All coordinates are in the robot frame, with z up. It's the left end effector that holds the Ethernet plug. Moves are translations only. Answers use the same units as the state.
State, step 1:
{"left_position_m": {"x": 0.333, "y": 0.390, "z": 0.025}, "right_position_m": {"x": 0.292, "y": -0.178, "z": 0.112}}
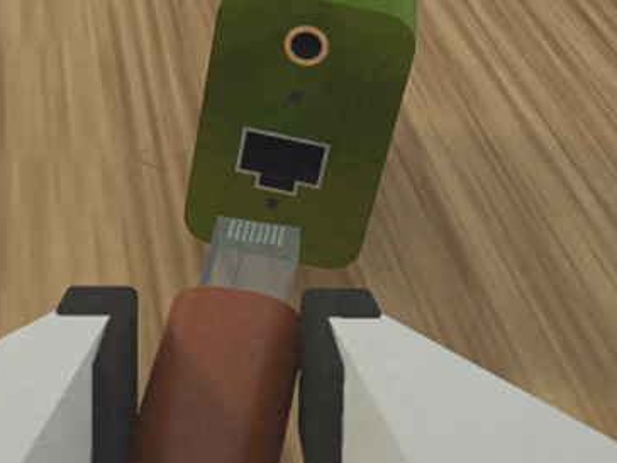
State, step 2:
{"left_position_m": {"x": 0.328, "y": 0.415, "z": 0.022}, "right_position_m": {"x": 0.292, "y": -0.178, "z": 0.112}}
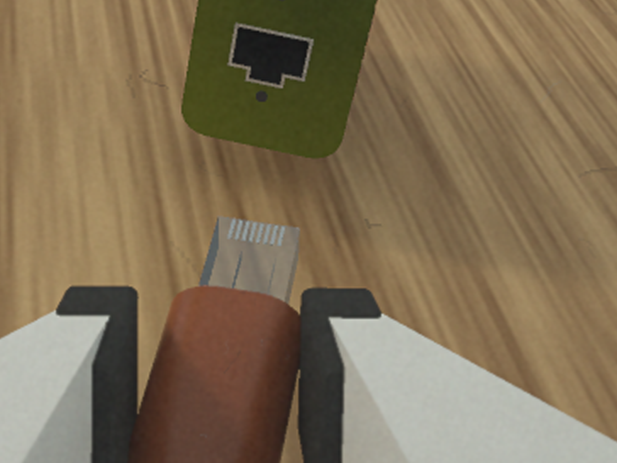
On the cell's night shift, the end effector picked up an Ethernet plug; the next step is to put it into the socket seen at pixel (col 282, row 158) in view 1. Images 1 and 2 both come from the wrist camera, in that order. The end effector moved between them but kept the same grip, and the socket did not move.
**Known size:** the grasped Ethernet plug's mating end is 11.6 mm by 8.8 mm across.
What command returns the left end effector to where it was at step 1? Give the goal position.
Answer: {"x": 0.333, "y": 0.390, "z": 0.025}
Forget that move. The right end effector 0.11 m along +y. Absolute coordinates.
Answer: {"x": 0.292, "y": -0.068, "z": 0.112}
